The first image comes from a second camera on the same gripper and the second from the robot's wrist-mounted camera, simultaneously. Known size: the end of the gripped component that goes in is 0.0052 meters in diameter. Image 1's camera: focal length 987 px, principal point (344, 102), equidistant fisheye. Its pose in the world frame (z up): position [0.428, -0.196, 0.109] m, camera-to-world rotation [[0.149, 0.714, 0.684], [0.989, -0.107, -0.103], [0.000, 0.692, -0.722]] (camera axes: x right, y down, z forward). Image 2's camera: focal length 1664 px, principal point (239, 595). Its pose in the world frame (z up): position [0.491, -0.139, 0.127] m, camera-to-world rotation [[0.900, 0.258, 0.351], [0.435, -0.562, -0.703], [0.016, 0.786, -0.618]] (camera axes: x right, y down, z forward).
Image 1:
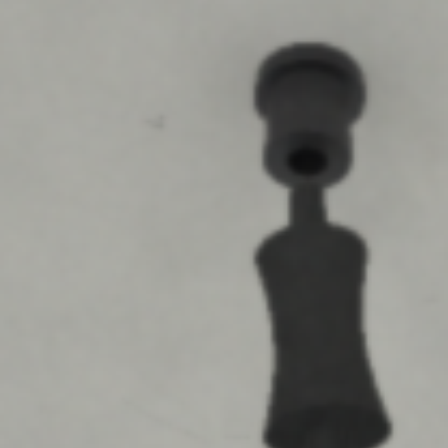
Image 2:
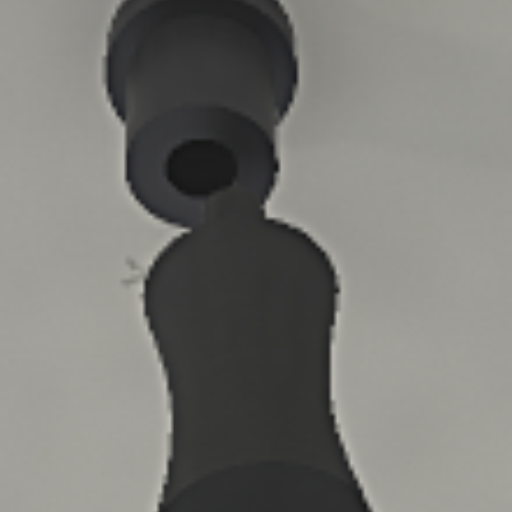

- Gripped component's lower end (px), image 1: (306, 194)
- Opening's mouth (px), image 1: (307, 162)
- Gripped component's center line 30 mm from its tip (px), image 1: (322, 379)
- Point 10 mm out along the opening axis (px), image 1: (305, 217)
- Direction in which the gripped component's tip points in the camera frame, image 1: [-0.09, -0.68, 0.73]
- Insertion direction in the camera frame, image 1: [0.00, -0.69, 0.72]
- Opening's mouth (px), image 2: (201, 169)
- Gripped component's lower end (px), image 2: (233, 212)
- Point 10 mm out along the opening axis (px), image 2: (201, 250)
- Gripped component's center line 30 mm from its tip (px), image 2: (256, 465)
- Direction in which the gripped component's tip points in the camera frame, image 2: [-0.06, -0.73, 0.68]
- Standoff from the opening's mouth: 3 mm
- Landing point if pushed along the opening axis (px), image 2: (232, 187)
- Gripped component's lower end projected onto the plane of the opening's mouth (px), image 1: (306, 177)
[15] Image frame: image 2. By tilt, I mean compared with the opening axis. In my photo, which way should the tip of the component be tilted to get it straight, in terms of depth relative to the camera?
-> Toward the camera
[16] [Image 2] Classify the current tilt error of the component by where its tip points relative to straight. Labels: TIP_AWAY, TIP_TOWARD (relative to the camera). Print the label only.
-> TIP_AWAY
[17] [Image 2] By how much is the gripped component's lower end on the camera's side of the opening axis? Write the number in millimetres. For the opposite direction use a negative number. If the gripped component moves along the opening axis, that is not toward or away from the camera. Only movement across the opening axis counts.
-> -2
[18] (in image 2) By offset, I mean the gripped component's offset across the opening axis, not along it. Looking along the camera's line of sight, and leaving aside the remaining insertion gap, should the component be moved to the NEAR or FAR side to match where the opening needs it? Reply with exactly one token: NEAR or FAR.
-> NEAR
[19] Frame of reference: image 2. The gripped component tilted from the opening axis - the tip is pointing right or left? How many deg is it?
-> Left, 2°
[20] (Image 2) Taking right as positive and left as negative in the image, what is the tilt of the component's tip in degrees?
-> -2°
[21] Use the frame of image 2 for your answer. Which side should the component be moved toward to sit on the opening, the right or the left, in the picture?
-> left
